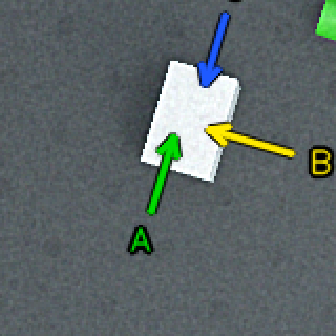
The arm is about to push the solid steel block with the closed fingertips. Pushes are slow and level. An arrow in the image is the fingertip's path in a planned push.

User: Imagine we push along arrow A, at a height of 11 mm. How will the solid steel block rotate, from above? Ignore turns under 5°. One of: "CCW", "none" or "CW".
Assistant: CW

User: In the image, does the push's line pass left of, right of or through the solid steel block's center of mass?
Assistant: Left of it

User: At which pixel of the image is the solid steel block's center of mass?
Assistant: (192, 123)

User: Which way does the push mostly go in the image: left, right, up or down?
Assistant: up

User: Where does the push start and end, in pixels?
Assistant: From (151, 211) to (173, 137)
